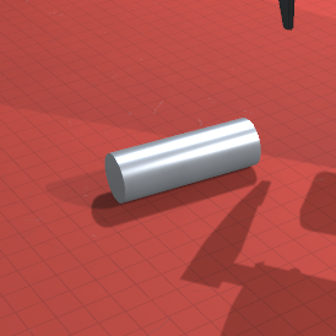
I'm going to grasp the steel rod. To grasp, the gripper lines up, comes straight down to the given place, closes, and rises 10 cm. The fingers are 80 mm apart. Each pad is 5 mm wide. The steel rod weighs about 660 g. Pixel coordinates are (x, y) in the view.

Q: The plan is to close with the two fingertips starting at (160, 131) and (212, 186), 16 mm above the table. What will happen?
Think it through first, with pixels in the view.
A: Way in: clear.
The fingers overlap it by 17 mm from their tips.
Width at the pads: 32 mm
Once gripped, the pads press on it about 5° from head-on.
Weight: about 660 g
Center of mass: (183, 159), 2 mm horizontally from the middle of where it's gripped
The pads can hold that.
Answer: It's held firmly, and lifts cleanly.
